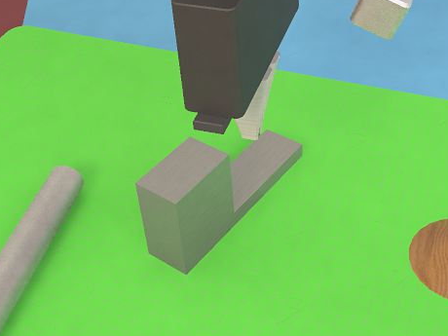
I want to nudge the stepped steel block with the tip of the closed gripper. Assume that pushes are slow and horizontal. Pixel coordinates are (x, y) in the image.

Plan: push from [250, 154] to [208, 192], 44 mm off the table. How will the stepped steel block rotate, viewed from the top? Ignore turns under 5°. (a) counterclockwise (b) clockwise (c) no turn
b
